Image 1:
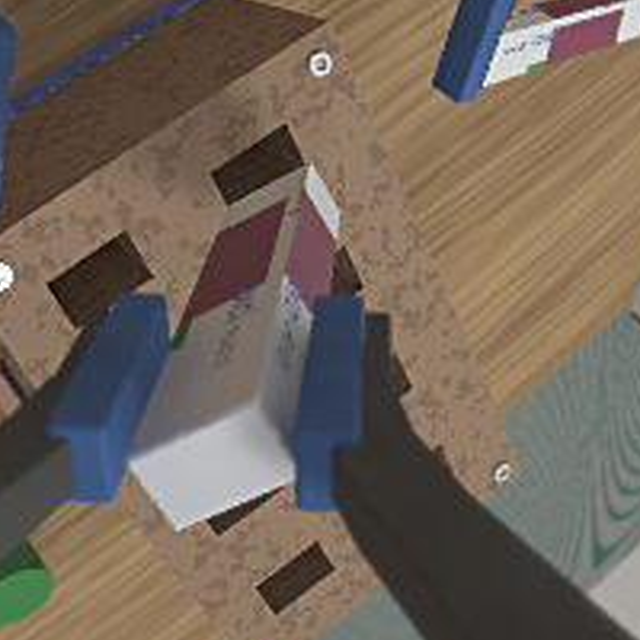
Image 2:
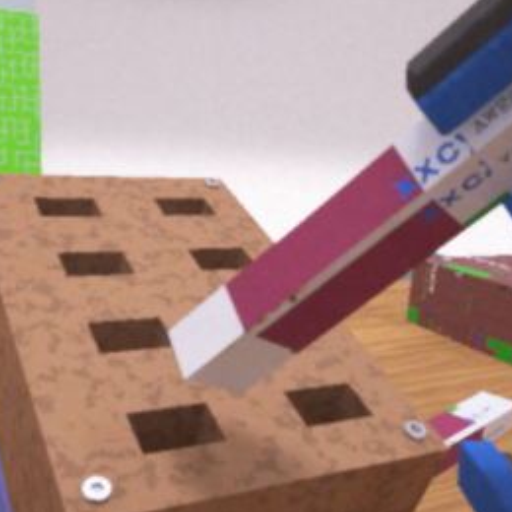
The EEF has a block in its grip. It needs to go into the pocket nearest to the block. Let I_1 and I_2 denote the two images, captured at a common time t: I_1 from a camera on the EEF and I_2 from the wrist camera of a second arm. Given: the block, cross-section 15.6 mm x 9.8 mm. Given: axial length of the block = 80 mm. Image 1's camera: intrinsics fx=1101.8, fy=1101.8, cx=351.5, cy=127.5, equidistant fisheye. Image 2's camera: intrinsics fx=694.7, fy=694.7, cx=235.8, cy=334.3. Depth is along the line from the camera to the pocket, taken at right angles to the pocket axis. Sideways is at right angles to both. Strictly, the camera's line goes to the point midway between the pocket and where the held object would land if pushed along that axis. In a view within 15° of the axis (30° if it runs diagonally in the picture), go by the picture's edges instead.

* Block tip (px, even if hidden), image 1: (284, 208)
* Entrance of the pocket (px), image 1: (260, 172)
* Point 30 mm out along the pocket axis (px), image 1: (348, 221)
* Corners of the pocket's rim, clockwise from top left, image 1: (209, 173), (285, 122), (308, 170), (235, 221)
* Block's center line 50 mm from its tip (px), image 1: (248, 338)
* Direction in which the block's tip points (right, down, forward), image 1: [0.03, -0.25, 0.97]
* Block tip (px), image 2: (204, 365)
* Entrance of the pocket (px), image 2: (176, 427)
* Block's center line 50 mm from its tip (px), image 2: (440, 180)
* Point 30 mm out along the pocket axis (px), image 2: (207, 294)
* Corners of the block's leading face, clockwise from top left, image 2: (169, 336), (222, 353), (238, 392), (183, 378)
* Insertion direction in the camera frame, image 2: [-0.22, 0.79, 0.58]
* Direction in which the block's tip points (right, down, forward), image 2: [-0.71, 0.56, 0.42]
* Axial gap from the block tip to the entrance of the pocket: 14 mm
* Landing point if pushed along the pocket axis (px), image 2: (190, 421)
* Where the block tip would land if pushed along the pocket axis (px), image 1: (247, 185)
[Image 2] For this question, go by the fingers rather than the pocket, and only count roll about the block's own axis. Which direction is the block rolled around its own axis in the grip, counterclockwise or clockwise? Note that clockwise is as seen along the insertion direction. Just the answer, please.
Counterclockwise
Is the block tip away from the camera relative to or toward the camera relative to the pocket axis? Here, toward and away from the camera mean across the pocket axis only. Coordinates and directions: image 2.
Away
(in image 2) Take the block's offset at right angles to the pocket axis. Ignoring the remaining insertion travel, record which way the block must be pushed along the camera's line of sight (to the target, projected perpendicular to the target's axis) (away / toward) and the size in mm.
Toward, 2 mm
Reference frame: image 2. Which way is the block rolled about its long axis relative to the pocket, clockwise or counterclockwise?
Counterclockwise
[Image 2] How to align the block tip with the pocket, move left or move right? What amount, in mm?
Left, 2 mm
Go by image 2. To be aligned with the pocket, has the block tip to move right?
No
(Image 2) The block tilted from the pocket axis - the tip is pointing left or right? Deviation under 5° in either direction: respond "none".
Left
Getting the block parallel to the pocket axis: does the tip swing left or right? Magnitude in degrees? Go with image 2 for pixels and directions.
Right, 32.8°
